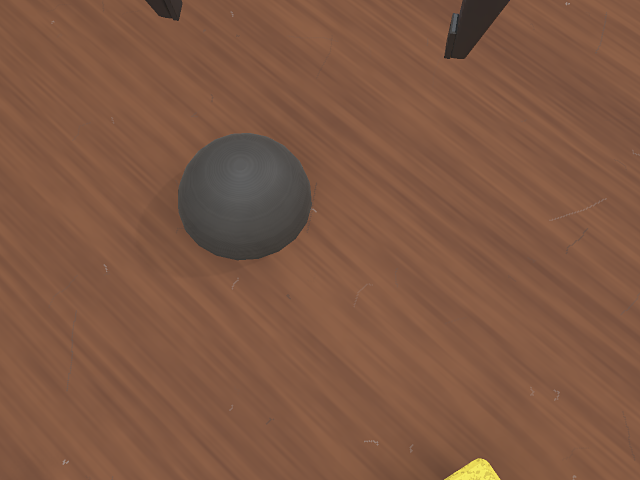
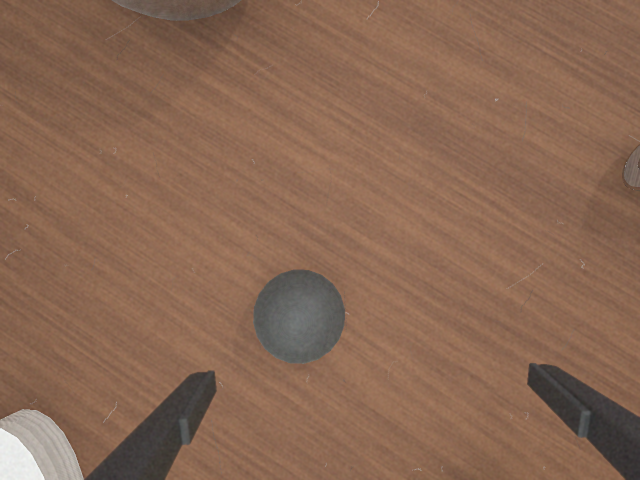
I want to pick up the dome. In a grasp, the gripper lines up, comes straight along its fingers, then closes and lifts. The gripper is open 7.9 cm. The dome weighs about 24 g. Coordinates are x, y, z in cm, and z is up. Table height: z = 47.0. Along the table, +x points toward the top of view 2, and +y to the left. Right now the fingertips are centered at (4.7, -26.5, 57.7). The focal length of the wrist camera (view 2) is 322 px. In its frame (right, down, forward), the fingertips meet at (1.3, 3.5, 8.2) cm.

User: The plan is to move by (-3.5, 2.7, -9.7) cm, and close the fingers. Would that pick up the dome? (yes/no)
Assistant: no
